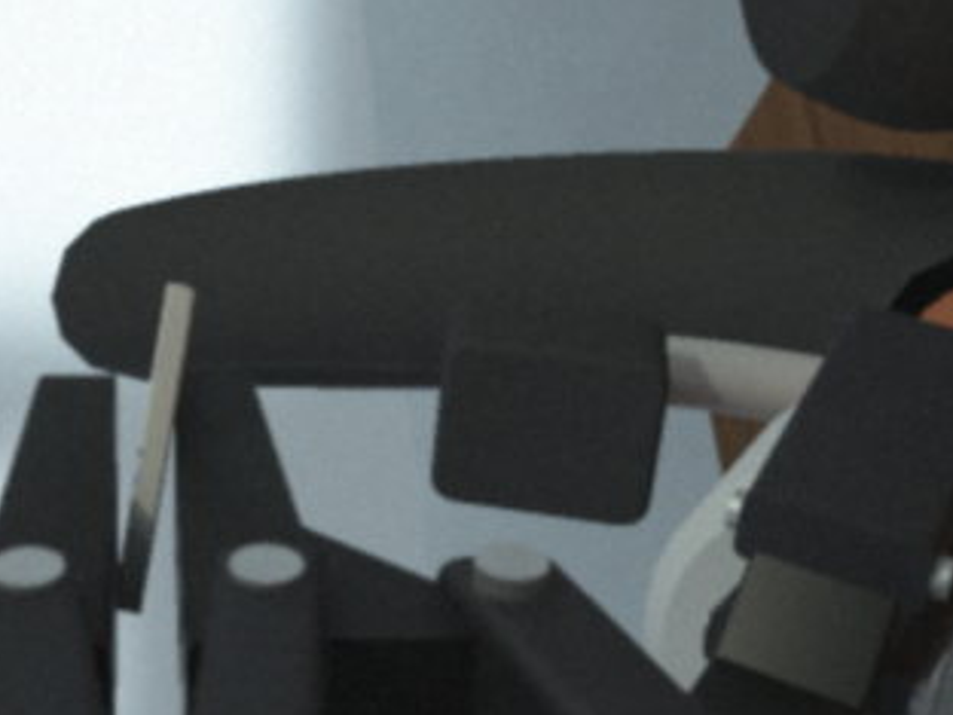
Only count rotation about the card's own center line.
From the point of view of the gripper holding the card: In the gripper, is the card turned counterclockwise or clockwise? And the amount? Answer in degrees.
10° clockwise
